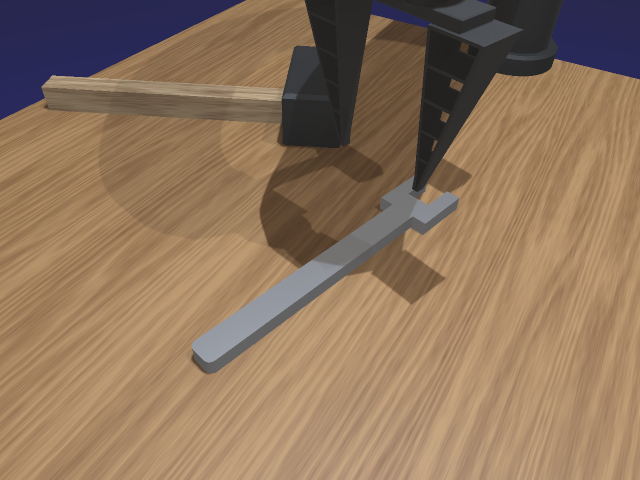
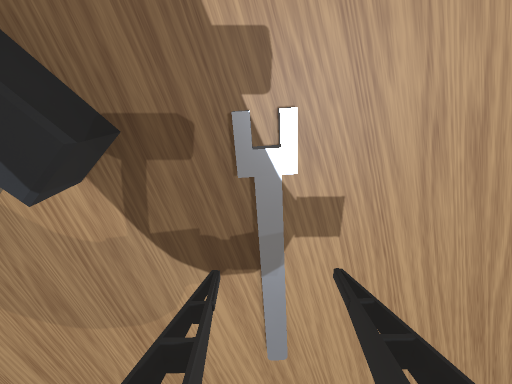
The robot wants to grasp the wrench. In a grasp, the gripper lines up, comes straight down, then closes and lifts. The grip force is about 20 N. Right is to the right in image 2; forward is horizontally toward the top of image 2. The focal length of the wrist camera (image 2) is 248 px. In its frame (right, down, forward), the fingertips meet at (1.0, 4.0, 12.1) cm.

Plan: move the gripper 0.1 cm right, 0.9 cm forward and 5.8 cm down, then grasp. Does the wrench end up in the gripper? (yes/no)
yes
